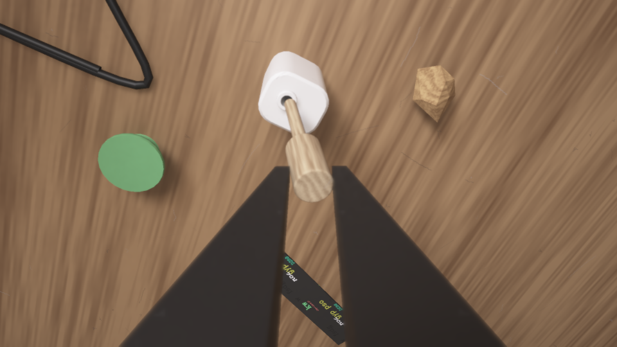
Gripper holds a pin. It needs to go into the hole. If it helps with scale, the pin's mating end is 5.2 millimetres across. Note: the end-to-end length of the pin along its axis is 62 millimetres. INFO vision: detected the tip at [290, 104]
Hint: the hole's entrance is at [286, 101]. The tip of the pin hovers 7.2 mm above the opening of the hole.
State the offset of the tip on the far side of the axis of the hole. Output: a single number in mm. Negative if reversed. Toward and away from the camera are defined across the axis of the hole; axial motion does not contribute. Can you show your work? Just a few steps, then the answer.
Tip at [290, 104], hole at [286, 101]
Gap along the axis ≈ 7.2 mm
Pushed straight in, it lands at [290, 99]
Its miss has a component of 2.4 px towards the camera
Scale that way ≈ 2.16 px/mm
Offset = 2.4 / 2.16 = 1.1 mm
Answer: -1.1

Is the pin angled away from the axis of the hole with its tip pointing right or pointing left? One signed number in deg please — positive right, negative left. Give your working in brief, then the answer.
Tip at [290, 104]
50 mm back along its center line: [308, 166]
If it were straight, that would be at [289, 155]
The difference has a component of 18.7 px right
At about 3.03 px/mm, that's 18.7 / 3.03 = 6.2 mm
Its rear end leans asin(6.2 / 50) = 7° that way, so its tip points left
Answer: -7

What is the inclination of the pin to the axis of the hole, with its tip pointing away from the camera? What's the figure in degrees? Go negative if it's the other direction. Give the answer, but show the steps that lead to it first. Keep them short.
Tip at [290, 104]
50 mm back along its center line: [308, 166]
If it were straight, that would be at [289, 155]
The difference has a component of 11.8 px away from the camera
At about 2.71 px/mm, that's 11.8 / 2.71 = 4.4 mm
Its rear end leans asin(4.4 / 50) = 5° that way, so its tip points towards the camera
Answer: -5

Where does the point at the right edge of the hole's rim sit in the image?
[293, 101]

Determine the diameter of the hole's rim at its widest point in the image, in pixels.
13 px

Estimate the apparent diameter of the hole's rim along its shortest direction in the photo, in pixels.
12 px

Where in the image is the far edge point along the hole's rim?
[286, 107]

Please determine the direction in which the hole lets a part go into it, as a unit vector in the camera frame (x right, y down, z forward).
[-0.04, -0.48, 0.88]

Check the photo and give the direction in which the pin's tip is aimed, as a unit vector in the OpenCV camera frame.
[-0.16, -0.55, 0.82]

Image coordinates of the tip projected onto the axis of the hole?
[286, 106]
